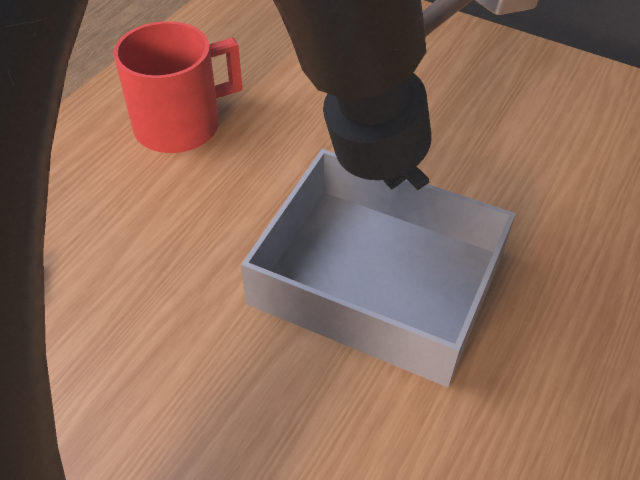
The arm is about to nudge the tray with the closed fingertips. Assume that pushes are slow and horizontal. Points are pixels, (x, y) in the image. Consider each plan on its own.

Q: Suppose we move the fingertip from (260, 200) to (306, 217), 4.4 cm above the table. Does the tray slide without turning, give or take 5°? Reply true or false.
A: true

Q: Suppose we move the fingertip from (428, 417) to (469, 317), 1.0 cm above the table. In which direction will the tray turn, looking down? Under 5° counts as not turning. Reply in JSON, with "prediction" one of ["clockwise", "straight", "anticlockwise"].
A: {"prediction": "anticlockwise"}
